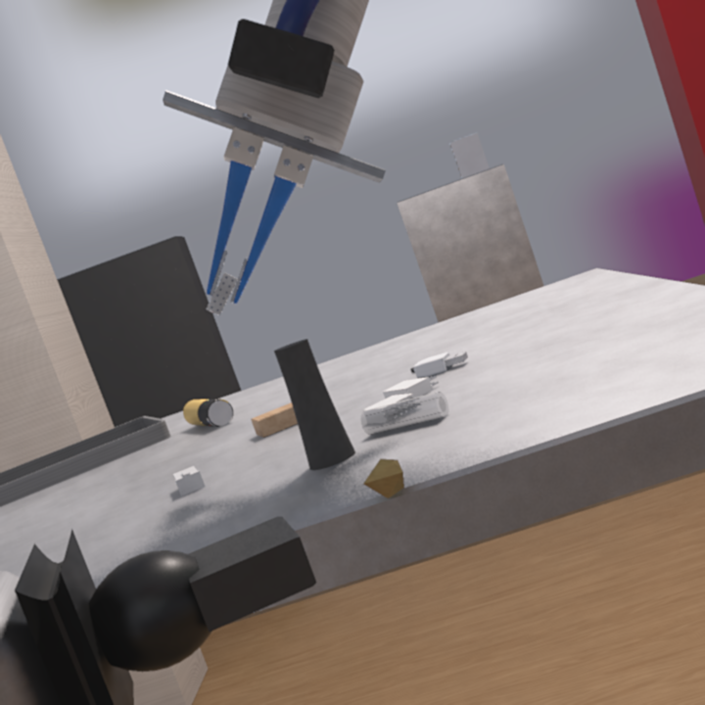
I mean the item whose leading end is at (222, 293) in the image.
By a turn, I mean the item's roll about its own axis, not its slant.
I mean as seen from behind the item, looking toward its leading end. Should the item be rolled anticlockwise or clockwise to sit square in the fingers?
Clockwise

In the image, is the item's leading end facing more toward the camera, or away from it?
Toward
